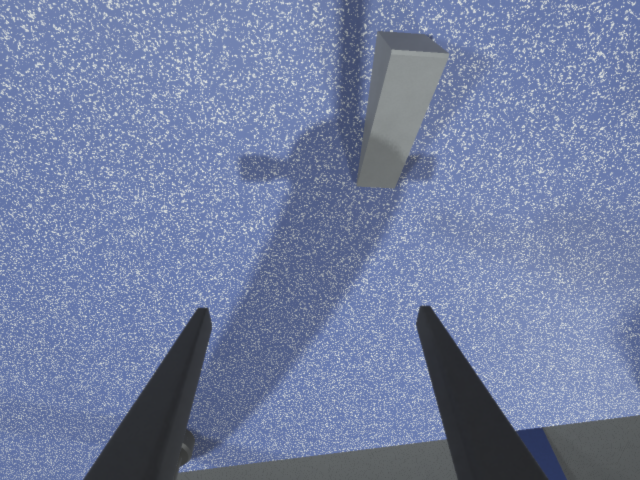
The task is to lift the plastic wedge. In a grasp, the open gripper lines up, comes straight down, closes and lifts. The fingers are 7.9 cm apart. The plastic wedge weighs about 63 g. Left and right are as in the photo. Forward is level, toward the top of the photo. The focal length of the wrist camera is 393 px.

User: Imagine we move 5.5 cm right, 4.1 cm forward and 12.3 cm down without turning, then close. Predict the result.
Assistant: It's held firmly, and lifts cleanly.
